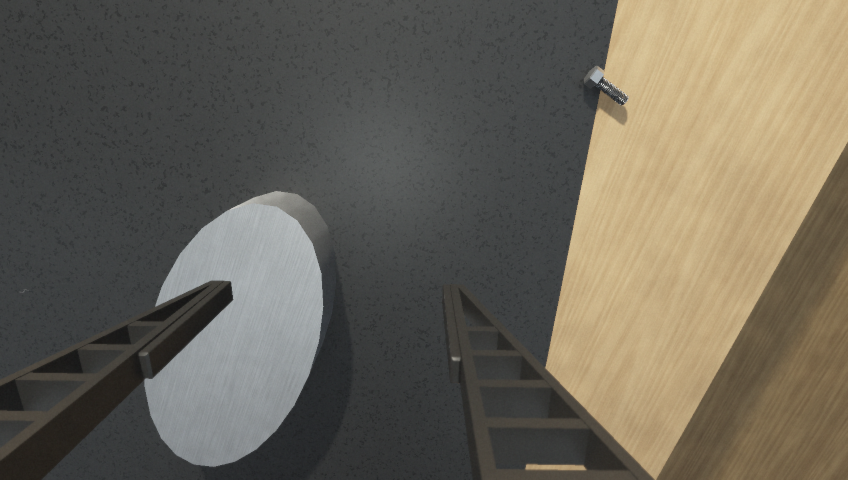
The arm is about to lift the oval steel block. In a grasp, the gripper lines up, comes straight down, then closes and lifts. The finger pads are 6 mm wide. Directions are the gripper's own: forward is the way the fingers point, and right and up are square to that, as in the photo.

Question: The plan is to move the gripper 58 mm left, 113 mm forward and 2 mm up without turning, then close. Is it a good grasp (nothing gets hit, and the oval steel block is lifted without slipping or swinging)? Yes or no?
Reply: No

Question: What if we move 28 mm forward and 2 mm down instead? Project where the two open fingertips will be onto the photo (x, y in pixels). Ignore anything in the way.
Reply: (266, 265) and (438, 267)

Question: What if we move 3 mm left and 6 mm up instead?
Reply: (221, 270) and (433, 274)

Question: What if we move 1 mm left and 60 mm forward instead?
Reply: (291, 235) and (435, 237)

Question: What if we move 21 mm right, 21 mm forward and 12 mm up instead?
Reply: (318, 233) and (503, 236)

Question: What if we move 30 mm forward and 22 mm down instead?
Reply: (273, 311) and (437, 314)

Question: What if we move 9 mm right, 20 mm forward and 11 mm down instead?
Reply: (285, 297) and (463, 300)

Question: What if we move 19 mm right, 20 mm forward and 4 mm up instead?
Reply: (313, 257) and (496, 260)
